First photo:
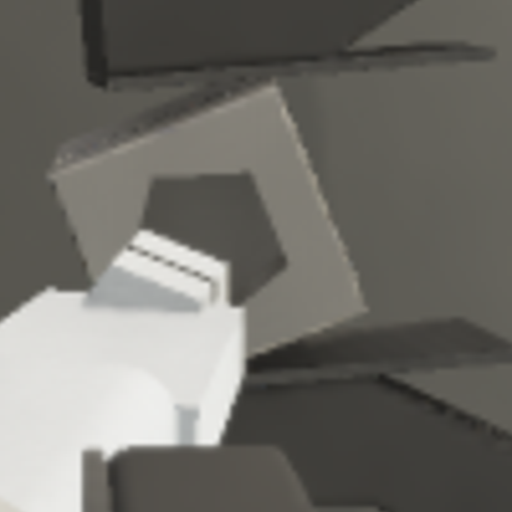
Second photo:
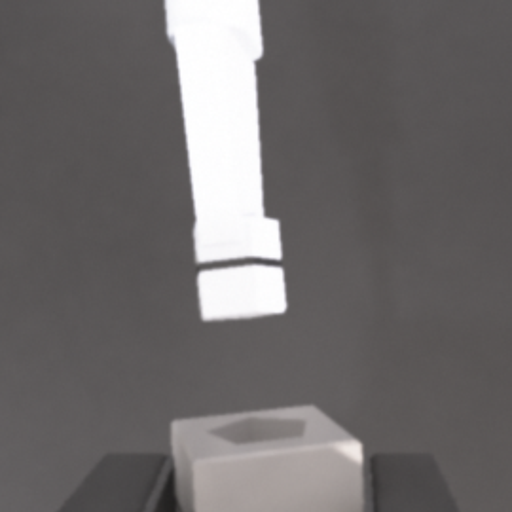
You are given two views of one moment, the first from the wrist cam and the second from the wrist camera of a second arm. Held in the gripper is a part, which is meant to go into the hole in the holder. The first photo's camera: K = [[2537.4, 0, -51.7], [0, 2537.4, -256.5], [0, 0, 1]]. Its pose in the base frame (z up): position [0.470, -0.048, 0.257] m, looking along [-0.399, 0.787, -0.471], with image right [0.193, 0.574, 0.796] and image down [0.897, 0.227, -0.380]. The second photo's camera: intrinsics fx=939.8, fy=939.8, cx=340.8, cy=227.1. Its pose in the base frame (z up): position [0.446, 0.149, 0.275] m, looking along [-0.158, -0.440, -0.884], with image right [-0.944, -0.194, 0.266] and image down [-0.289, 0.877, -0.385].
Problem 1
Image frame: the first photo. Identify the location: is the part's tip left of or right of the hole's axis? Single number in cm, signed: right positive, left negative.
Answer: -0.29

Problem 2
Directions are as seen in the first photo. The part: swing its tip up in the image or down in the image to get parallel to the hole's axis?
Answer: Down

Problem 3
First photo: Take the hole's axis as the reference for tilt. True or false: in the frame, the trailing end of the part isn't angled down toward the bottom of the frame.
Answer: False

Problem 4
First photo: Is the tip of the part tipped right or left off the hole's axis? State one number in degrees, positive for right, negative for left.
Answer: 11

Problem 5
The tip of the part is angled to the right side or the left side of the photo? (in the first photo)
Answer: It is angled to the right side.

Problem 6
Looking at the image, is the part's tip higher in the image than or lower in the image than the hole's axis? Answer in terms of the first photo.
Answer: Lower

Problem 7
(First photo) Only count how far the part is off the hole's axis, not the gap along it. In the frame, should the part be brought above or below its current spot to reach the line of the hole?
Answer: Above

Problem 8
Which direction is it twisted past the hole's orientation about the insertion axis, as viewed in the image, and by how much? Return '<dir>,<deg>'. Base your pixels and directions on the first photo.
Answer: clockwise,24
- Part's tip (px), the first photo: x=166, y=303
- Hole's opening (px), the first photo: x=206, y=243
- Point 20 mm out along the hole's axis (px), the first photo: x=207, y=286
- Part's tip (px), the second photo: x=239, y=315
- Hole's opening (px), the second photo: x=260, y=429
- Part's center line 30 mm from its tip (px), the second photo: x=219, y=71
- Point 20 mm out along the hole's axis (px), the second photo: x=252, y=256
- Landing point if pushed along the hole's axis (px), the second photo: x=245, y=423
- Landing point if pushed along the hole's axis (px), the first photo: x=168, y=274
